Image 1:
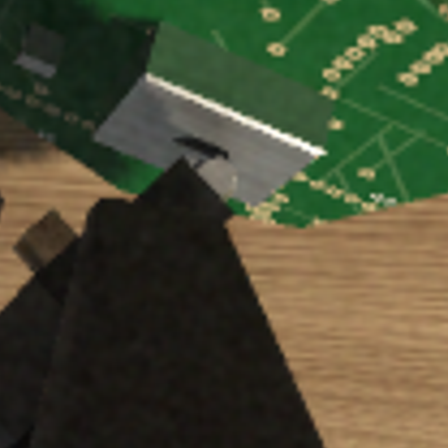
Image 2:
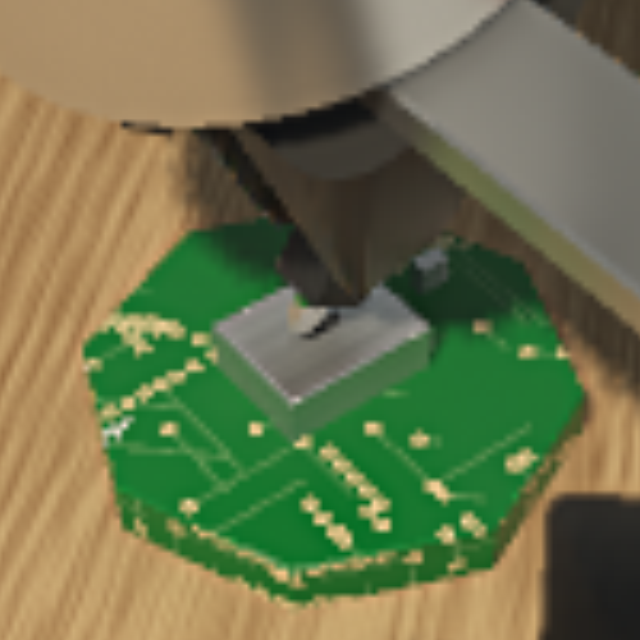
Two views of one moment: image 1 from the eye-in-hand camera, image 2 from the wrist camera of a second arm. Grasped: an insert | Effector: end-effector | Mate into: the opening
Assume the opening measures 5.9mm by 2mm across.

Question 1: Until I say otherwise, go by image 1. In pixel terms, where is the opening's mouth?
(204, 147)

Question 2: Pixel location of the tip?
(228, 165)

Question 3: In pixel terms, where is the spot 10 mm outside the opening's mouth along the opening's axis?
(182, 234)

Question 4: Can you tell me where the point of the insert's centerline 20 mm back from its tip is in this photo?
(99, 288)

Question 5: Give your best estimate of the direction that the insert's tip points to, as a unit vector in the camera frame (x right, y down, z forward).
[0.59, -0.59, 0.55]

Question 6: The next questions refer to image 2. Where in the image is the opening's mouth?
(321, 324)

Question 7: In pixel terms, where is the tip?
(300, 330)

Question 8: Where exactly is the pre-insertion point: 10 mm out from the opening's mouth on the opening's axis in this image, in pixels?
(320, 260)

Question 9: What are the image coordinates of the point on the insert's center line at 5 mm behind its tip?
(317, 293)

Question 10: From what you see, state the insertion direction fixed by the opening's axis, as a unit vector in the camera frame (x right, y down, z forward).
[0.03, 0.69, 0.73]

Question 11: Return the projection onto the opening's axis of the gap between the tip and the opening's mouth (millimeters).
0.8

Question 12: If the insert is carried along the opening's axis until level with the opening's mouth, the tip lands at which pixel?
(300, 335)

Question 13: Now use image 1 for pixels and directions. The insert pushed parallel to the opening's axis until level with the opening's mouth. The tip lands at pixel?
(230, 158)

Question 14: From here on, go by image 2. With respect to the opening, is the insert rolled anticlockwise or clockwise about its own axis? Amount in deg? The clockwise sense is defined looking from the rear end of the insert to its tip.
Can't tell exactly from this view: somewhere between 20° clockwise and 8° anticlockwise. A closer look or another angle would help.

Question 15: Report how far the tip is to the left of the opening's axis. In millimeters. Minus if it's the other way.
2.3

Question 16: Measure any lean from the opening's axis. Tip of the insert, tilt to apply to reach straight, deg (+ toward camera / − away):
-18°

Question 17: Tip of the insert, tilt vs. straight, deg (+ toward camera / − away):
18°

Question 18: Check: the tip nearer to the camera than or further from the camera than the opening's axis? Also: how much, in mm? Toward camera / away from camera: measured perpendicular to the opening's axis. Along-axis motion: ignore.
1.8 mm nearer

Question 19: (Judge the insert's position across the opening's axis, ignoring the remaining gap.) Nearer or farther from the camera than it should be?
nearer

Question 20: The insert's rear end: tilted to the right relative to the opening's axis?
Yes

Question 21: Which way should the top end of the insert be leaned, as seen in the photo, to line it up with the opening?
Left
